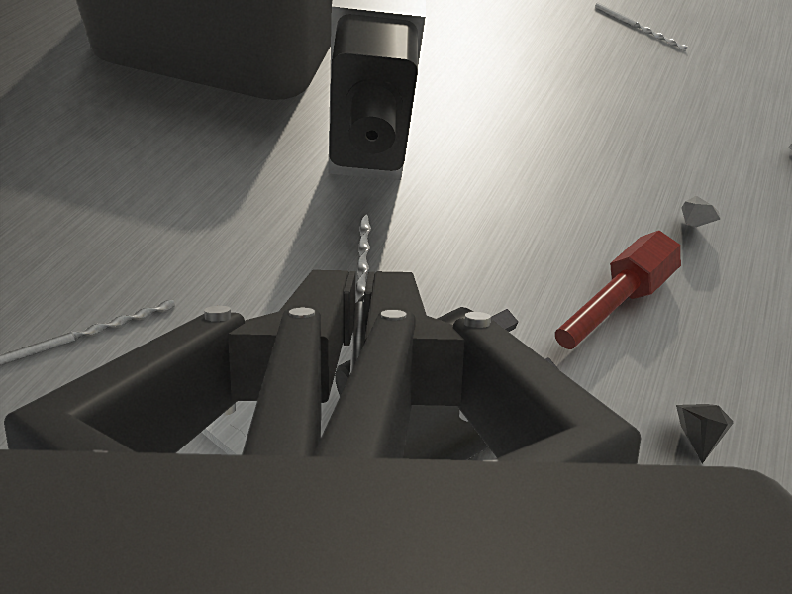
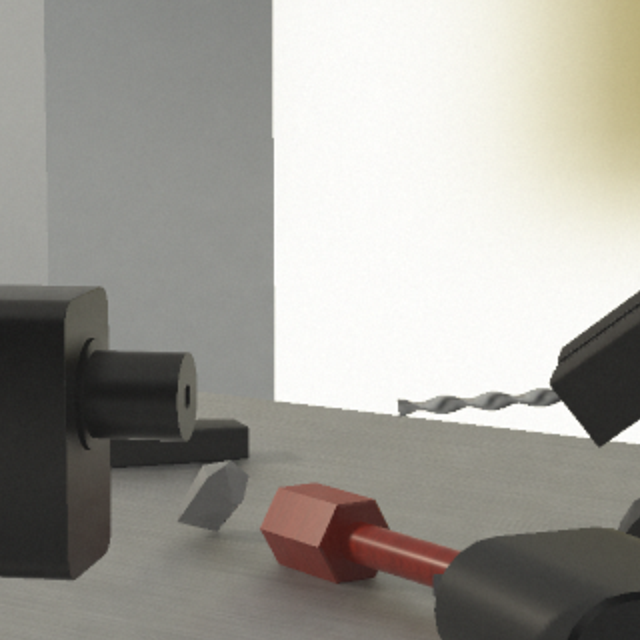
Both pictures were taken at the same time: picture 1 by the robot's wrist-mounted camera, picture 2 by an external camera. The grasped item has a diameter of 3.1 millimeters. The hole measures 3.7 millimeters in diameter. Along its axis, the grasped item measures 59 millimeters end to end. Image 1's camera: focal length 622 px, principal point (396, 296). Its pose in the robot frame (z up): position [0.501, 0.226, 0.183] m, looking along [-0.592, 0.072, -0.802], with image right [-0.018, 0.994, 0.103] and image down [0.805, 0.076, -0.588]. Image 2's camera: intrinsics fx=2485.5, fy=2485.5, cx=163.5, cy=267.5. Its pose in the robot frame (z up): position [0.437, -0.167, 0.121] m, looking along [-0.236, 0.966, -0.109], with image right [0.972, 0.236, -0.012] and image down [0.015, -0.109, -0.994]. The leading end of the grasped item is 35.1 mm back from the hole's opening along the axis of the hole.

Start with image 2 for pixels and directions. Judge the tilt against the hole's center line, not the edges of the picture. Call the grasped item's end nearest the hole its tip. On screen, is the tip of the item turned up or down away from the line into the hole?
down
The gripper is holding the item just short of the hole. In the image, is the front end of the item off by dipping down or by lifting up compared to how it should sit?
down
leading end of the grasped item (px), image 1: (366, 218)
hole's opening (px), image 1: (372, 135)
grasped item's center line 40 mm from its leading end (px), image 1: (359, 328)
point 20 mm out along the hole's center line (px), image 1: (369, 179)
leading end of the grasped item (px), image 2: (398, 407)
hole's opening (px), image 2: (187, 396)
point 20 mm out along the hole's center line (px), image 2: (306, 399)
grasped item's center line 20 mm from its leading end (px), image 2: (522, 398)
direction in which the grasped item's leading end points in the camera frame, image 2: [-0.97, 0.09, 0.24]
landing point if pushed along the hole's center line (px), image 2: (187, 401)
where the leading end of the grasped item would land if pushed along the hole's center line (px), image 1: (371, 137)
